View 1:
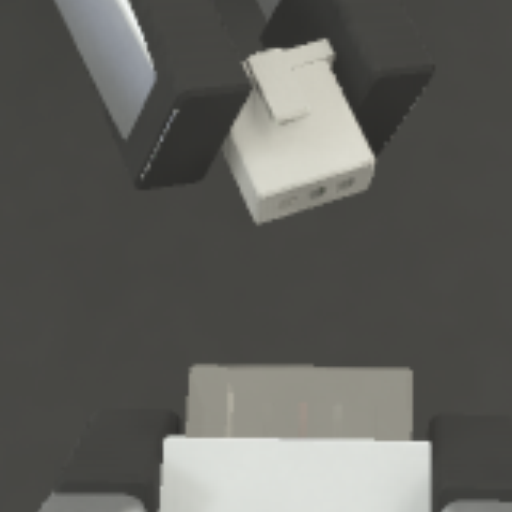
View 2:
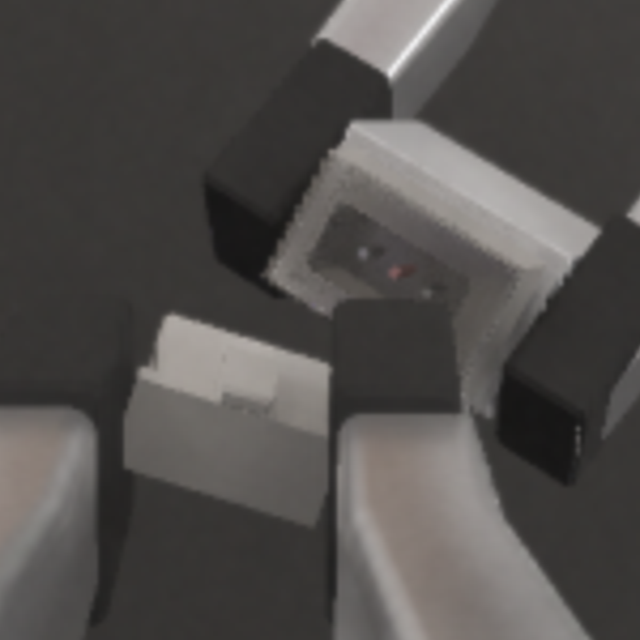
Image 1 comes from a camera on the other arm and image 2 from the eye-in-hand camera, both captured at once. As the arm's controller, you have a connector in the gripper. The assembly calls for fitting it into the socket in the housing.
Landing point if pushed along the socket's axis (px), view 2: [348, 344]
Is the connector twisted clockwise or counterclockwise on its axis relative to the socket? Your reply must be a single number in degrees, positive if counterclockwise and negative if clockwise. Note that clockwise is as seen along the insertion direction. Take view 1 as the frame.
8
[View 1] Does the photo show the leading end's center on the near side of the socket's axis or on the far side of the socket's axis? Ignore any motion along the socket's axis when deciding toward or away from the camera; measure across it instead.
Far side
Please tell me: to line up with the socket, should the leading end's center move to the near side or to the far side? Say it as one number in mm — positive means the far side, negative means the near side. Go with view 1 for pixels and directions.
-6
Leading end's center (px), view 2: [238, 373]
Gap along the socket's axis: 21 mm
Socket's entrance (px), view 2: [388, 274]
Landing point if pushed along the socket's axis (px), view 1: [308, 410]
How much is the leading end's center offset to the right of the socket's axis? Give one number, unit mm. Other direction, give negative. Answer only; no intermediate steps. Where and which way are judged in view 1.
0
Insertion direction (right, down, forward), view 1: [-0.02, 0.91, -0.40]
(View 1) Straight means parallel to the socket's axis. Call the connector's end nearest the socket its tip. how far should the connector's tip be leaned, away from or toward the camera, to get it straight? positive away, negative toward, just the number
+4°
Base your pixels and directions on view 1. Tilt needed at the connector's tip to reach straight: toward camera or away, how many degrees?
Away, 4°
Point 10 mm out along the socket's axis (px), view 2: [341, 283]
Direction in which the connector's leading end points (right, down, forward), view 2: [0.02, -0.22, 0.98]
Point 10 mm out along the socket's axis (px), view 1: [308, 278]
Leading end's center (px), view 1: [316, 193]
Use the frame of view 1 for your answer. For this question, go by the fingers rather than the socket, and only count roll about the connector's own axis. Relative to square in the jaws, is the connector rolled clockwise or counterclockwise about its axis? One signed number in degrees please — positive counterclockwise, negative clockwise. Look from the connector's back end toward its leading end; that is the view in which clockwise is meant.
-18
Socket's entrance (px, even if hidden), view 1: [304, 387]
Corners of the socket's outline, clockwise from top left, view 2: [339, 198], [474, 282], [437, 350], [304, 266]
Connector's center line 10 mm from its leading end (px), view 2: [230, 428]
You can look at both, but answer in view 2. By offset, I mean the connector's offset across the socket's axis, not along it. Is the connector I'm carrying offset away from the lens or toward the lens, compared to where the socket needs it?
It's offset away from the lens.
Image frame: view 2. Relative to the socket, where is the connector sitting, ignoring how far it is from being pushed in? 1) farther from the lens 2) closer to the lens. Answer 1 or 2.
1
